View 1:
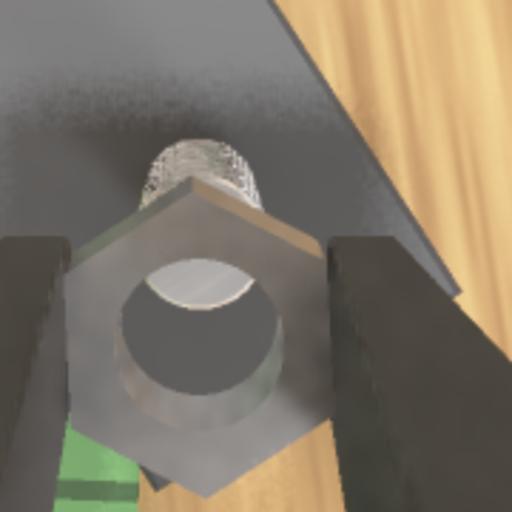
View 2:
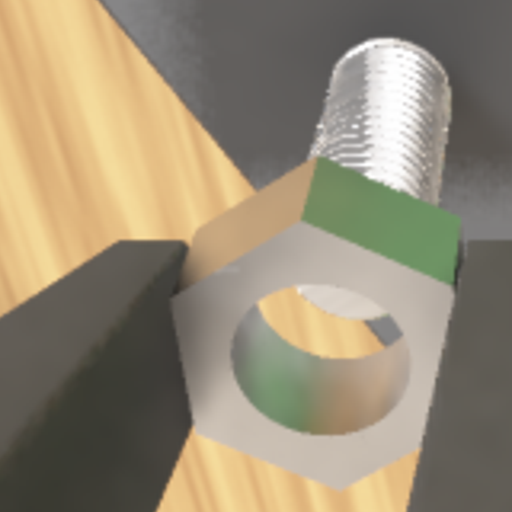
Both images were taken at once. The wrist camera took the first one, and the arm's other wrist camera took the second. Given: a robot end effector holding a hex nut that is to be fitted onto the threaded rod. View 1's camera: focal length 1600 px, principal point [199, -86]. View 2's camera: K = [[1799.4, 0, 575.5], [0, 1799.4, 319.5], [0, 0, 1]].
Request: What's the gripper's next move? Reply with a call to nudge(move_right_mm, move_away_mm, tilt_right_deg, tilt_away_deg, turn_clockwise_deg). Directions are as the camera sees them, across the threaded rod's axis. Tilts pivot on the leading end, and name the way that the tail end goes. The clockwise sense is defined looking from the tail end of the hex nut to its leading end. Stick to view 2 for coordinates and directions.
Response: nudge(0.9, 3.9, 0, 0, 0)
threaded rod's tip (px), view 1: [199, 242]
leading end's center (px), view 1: [199, 315]
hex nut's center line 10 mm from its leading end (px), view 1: [198, 344]
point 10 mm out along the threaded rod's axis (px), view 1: [200, 262]
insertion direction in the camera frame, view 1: [0.00, 0.04, 1.00]
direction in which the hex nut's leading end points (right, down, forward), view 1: [0.00, 0.04, 1.00]
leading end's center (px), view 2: [337, 287]
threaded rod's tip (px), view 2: [355, 261]
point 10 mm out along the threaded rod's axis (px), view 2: [341, 326]
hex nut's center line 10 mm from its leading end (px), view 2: [321, 360]
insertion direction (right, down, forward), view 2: [0.00, -0.52, 0.85]
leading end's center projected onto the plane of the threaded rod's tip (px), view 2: [353, 217]
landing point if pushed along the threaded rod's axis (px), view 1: [199, 289]
